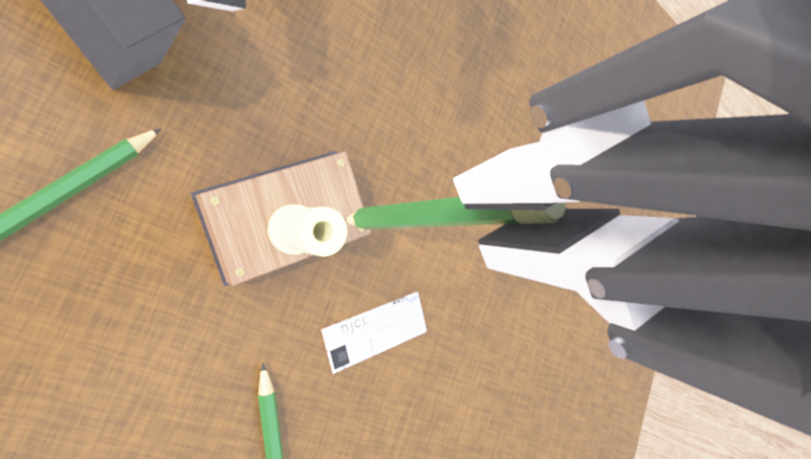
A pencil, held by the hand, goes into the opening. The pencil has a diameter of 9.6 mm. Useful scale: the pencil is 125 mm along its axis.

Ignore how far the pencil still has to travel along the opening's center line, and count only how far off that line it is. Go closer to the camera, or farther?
Closer.
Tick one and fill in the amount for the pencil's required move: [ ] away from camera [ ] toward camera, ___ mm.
Toward camera, 8.3 mm
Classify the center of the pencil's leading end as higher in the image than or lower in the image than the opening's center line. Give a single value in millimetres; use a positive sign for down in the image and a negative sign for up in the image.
-5.7
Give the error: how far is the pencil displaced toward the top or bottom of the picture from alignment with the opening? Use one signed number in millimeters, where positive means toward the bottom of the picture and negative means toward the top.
-5.7 mm
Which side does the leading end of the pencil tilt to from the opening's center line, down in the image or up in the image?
Down
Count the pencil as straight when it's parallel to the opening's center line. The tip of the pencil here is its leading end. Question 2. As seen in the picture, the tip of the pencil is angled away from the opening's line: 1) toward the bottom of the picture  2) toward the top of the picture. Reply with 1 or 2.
1
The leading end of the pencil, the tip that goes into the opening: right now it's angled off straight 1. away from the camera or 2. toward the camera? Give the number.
2
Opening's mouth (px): [323, 231]
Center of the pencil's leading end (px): [345, 220]
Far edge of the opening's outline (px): [334, 231]
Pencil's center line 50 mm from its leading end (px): [402, 215]
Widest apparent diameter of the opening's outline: 22 px
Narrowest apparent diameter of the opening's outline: 21 px
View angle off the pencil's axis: 26°
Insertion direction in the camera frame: [-0.47, -0.02, 0.88]
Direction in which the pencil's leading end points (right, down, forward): [-0.53, 0.02, 0.85]
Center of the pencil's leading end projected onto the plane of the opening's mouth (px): [341, 220]
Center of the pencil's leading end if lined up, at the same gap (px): [327, 231]
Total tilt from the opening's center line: 4°
